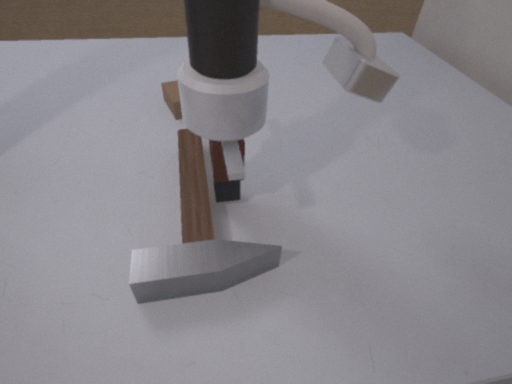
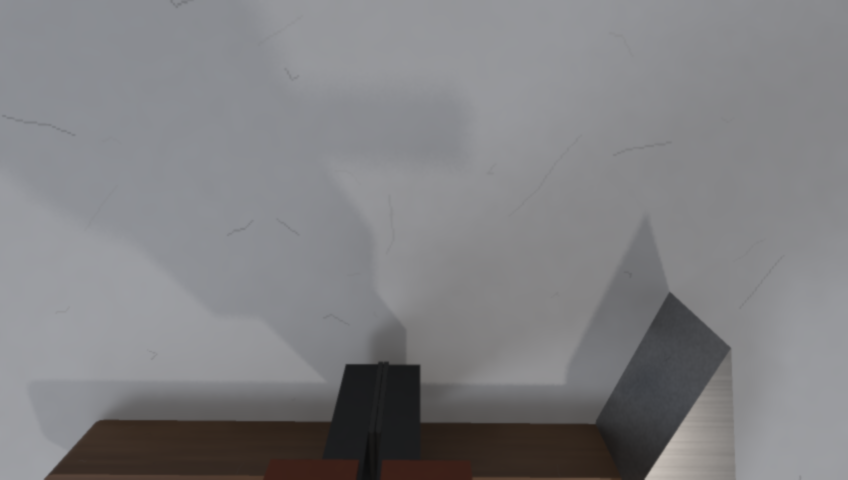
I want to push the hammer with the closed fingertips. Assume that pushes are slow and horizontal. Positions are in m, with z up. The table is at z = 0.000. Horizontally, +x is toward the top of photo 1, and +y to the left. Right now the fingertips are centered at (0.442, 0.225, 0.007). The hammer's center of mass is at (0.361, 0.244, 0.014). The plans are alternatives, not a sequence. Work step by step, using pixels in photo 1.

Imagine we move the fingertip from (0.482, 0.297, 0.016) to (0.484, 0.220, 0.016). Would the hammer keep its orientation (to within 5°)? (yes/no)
Center of mass: (195, 258)
Path: (160, 159) to (234, 161)
Looking along the push, its line passes 0.122 m left of the center of mass.
Pushing on the left turns it clockwise.
Answer: no

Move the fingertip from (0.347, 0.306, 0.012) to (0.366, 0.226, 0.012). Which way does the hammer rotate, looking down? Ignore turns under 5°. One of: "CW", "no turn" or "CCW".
Center of mass: (195, 258)
Path: (112, 274) to (220, 255)
Looking along the push, its line passes 0.001 m left of the center of mass.
That leaves almost no lever to turn it.
Answer: no turn
